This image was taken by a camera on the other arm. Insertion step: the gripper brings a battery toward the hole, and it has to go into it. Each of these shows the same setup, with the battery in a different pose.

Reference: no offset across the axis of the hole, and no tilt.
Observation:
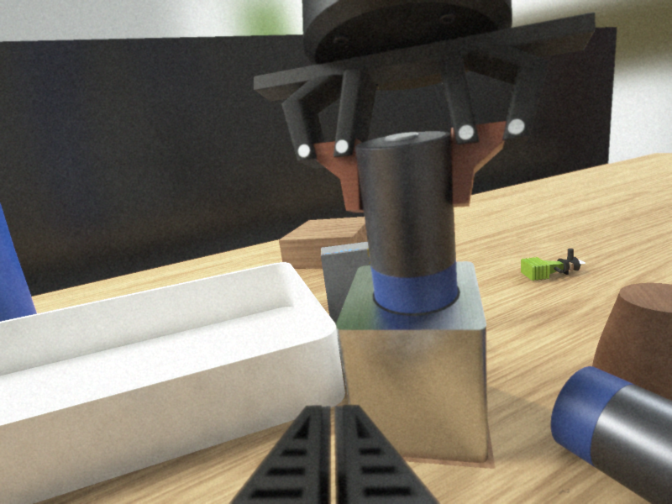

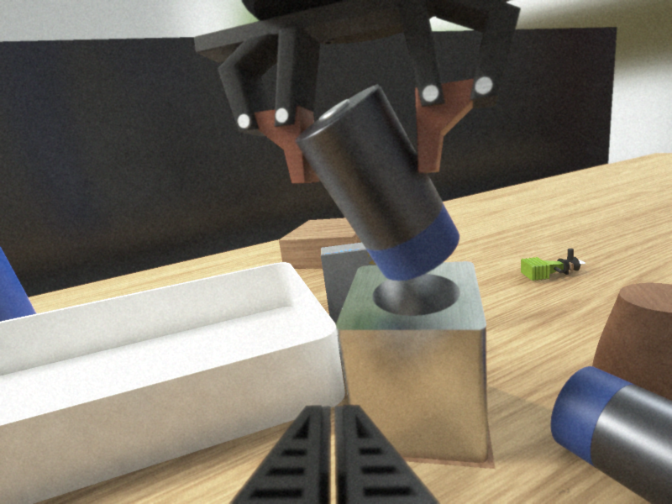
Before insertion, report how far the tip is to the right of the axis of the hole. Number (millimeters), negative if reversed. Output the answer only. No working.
3
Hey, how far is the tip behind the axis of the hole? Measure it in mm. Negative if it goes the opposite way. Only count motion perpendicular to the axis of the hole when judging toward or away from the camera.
0

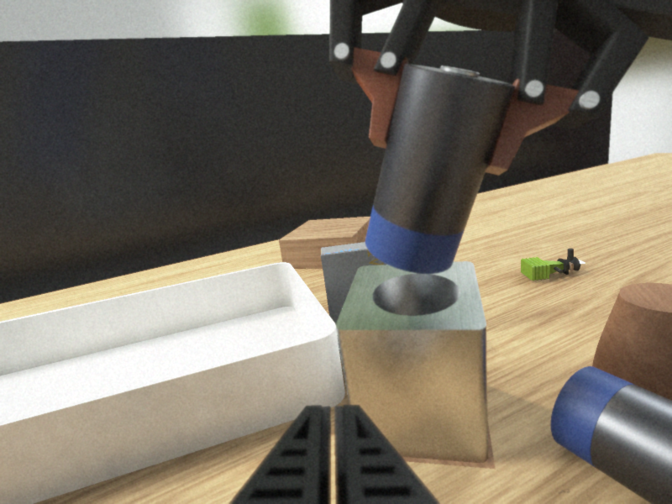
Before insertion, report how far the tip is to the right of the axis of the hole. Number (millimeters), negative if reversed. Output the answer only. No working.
-1
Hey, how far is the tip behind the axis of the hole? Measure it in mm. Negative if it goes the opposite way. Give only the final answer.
-7

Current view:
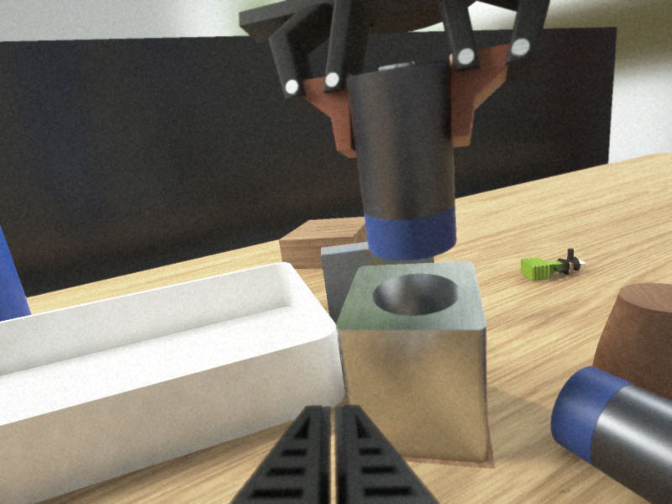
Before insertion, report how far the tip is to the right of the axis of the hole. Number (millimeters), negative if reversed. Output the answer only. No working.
0
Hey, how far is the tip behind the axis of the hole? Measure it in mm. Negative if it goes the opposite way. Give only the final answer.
-2

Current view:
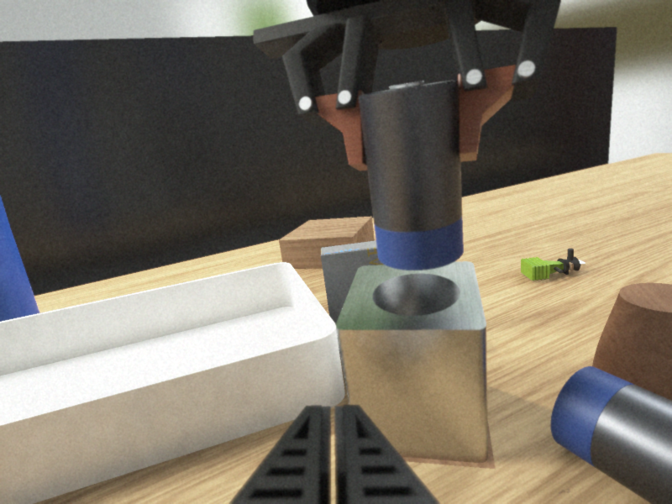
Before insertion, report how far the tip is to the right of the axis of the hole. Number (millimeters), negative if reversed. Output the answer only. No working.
3
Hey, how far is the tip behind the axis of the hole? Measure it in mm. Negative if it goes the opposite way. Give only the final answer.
2

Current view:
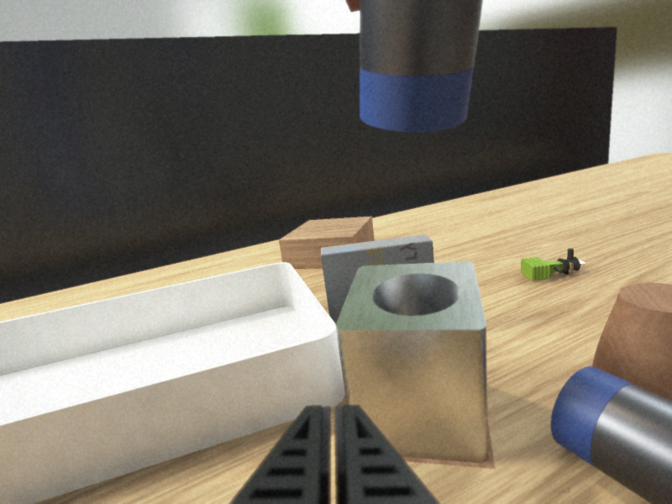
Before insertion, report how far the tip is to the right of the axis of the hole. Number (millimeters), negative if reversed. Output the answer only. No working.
4
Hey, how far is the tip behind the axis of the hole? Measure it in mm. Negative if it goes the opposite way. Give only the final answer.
-10

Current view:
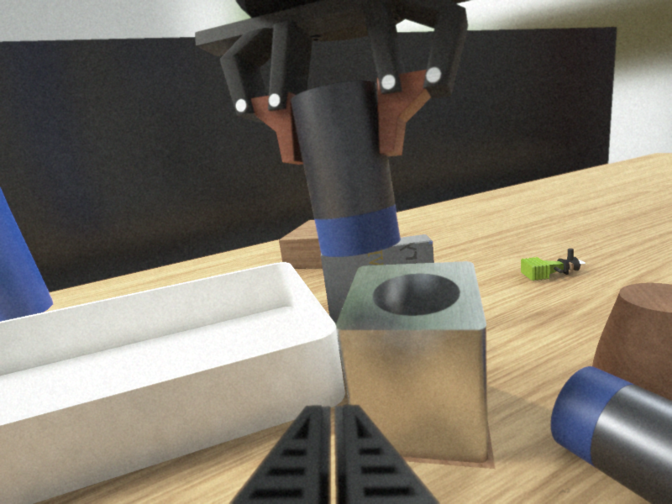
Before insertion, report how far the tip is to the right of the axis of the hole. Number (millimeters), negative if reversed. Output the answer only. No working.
-20
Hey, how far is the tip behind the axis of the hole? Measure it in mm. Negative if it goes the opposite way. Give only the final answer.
7

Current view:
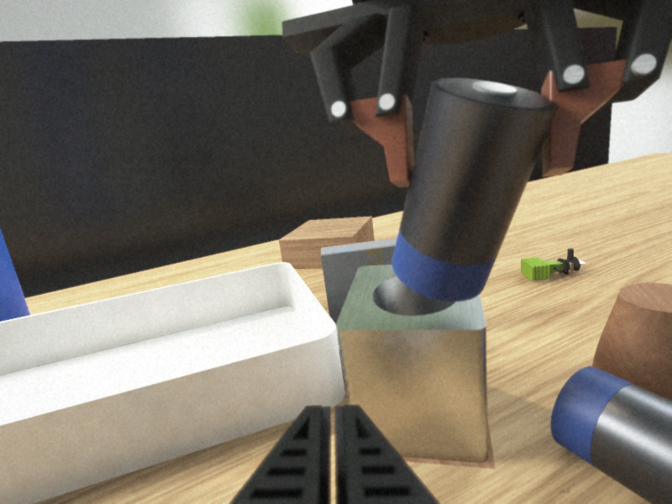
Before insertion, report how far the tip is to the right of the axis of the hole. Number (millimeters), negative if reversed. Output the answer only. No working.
9
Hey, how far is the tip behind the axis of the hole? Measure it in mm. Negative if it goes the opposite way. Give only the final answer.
-14
